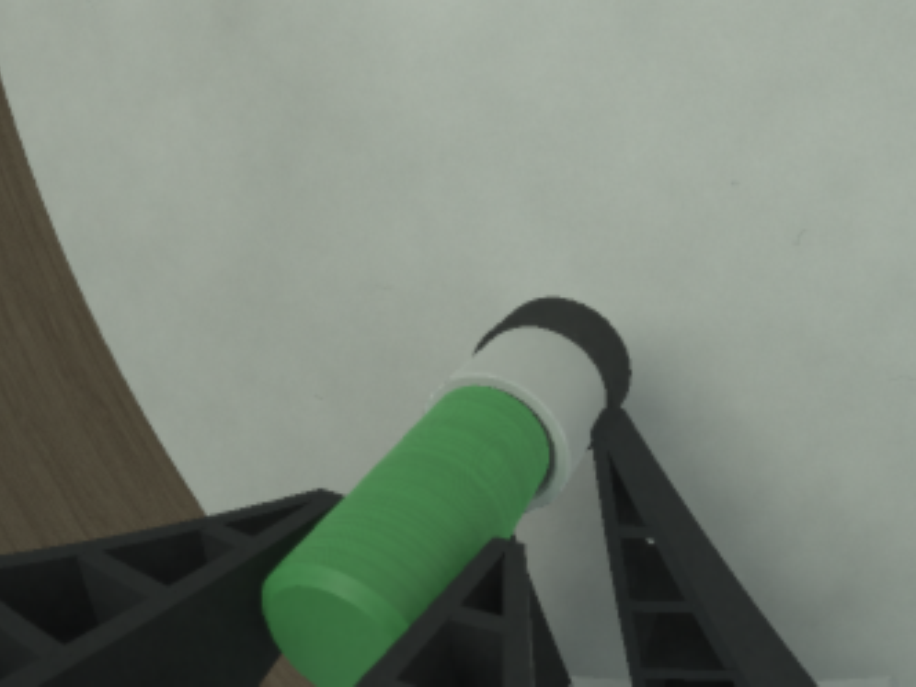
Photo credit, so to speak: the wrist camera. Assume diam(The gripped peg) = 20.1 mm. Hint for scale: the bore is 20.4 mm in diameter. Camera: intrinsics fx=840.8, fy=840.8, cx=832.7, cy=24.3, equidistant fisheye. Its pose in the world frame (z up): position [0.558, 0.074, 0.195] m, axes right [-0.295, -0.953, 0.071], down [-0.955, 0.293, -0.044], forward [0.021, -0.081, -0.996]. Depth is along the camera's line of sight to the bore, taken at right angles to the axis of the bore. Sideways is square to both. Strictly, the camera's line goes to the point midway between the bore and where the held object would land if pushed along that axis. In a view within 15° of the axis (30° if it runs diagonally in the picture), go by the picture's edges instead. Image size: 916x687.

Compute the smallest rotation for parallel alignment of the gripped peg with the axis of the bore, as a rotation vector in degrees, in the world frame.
[-2, 1, 0]
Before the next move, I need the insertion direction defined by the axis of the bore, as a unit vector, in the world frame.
[0.00, -0.06, -1.00]
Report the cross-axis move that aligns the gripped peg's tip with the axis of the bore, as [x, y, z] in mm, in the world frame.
[-1.7, 0.6, 0.0]
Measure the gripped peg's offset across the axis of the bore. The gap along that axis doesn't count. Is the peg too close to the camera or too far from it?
Too close
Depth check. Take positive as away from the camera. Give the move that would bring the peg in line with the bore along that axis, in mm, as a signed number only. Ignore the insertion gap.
+1.4
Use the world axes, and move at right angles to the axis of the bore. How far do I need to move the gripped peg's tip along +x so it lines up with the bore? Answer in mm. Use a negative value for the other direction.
-1.7
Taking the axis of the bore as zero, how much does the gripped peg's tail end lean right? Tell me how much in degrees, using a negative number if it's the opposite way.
2
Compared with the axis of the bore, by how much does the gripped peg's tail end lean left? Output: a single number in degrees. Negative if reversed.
-2
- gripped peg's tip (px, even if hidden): x=491, y=438
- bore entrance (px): x=493, y=447
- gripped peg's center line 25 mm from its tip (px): x=433, y=516
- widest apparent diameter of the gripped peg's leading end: 106 px
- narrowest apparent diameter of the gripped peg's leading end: 82 px
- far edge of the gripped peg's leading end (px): x=465, y=469
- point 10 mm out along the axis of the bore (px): x=469, y=475
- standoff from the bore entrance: 0.5 mm
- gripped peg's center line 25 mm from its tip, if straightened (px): x=426, y=515
